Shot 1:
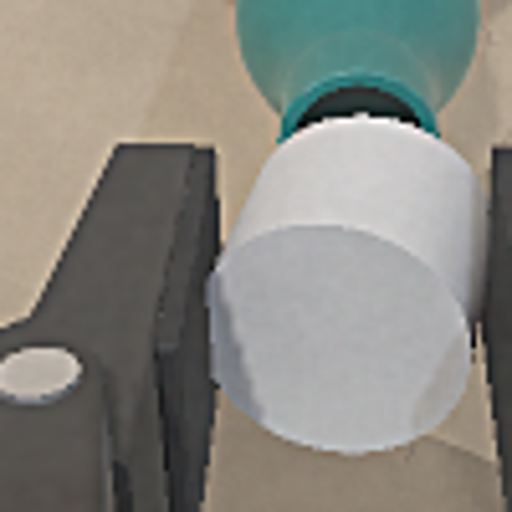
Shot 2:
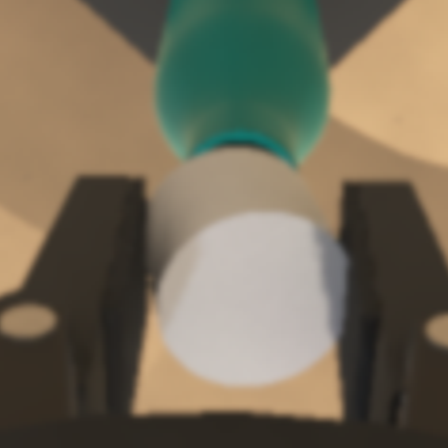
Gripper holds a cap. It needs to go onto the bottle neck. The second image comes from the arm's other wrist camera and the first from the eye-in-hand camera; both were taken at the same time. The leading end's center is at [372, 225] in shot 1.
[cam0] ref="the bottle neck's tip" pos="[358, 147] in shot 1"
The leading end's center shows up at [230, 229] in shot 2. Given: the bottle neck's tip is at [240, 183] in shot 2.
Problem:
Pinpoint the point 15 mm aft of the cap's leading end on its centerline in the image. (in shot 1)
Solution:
[336, 332]

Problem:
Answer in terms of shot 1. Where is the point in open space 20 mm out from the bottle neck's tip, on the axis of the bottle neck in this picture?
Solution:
[359, 263]

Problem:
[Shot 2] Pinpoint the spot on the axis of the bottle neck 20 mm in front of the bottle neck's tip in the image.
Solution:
[238, 265]

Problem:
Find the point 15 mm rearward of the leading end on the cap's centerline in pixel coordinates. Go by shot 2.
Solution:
[253, 295]

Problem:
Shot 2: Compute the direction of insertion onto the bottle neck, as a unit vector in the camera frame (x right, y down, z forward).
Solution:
[0.13, -0.45, 0.89]

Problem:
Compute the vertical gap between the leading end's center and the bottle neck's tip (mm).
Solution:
13 mm

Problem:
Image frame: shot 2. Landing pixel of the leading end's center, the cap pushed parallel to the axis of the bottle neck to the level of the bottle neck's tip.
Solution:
[232, 179]

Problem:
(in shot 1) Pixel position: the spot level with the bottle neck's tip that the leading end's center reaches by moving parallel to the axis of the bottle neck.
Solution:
[370, 153]

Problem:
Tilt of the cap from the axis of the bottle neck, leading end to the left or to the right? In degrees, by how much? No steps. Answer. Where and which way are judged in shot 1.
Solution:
right, 10°

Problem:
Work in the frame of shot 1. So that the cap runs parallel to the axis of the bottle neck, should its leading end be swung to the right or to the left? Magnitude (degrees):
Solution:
left, 10°

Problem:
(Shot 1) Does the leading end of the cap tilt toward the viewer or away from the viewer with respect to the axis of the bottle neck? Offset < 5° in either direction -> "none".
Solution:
none

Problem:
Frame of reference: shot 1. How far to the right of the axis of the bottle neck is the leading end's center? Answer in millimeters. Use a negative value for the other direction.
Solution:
+1

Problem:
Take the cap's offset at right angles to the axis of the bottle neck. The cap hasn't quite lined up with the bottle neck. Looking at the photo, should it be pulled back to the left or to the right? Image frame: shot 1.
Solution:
It should be pulled back to the left.

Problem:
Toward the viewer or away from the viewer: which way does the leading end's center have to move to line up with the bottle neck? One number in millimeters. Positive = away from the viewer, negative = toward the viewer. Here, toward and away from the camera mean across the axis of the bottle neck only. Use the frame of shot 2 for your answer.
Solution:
+1

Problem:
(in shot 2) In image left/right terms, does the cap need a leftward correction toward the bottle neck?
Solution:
No

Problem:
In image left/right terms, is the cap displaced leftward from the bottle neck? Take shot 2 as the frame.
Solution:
Yes
